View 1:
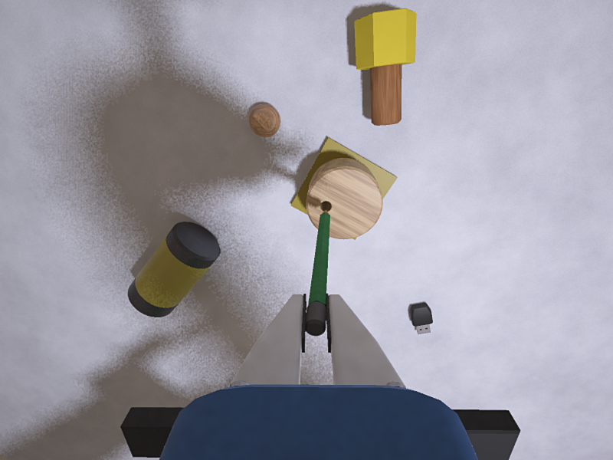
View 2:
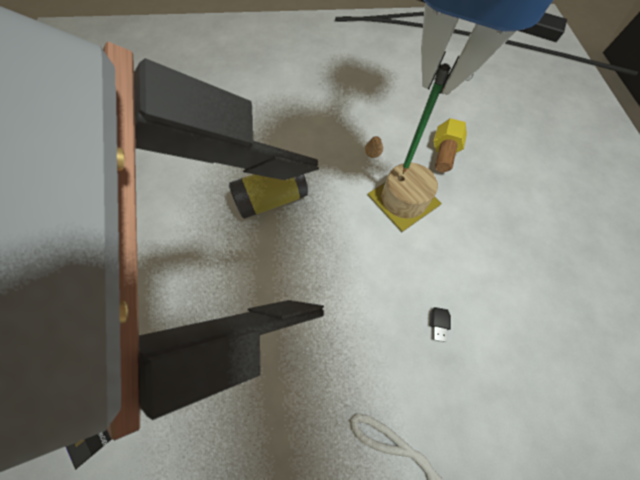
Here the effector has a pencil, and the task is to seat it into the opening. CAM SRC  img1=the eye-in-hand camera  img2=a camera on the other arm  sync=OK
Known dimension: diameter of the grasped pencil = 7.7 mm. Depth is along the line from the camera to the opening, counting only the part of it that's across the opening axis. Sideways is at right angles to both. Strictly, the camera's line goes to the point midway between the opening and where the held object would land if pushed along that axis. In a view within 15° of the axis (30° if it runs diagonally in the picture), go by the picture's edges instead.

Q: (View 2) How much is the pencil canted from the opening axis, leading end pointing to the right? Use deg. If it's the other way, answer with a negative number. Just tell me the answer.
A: +1

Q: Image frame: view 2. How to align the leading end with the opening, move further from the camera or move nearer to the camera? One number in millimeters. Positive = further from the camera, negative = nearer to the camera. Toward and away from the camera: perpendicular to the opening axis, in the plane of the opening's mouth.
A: 0.0

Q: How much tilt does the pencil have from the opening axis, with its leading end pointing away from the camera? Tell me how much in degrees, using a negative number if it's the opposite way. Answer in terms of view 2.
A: +1
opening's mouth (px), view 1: (325, 206)
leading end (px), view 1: (325, 210)
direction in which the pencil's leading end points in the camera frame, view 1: [0.09, -0.41, 0.91]
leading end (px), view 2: (402, 174)
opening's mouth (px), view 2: (401, 178)
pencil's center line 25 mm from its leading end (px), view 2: (409, 158)
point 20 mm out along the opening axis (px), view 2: (406, 166)
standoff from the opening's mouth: 7.4 mm
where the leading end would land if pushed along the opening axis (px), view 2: (401, 178)
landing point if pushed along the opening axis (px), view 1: (325, 206)
